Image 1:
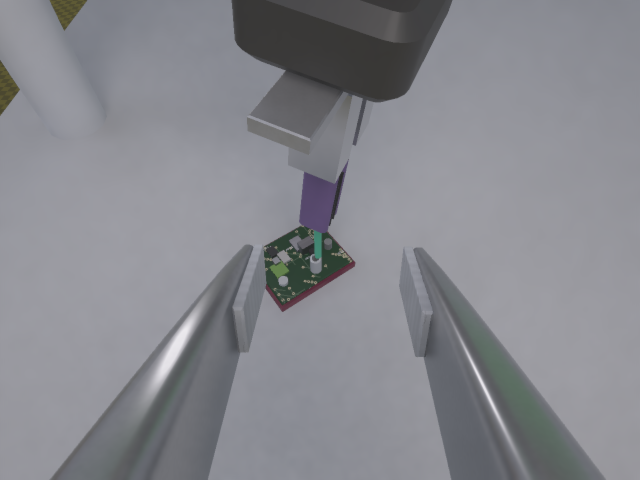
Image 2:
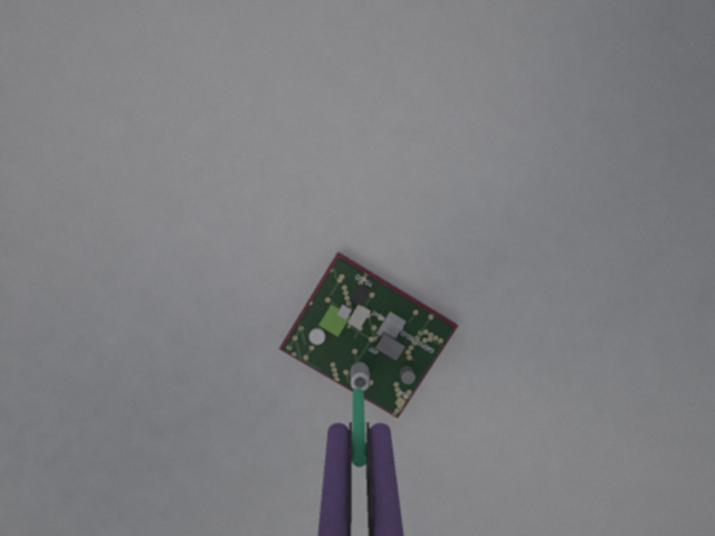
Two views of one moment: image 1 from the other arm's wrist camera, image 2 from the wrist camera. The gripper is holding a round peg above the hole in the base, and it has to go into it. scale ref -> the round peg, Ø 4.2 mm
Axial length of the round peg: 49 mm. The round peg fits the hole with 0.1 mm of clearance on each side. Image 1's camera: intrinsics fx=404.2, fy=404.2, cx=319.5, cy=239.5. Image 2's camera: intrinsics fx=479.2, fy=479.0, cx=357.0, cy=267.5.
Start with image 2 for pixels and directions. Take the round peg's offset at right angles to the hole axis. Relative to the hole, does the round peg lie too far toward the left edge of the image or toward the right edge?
It lies too far toward the left edge.
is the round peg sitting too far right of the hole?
no
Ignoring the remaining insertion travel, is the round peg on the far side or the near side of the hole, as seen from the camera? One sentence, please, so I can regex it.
It is on the far side.
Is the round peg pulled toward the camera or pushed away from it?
pushed
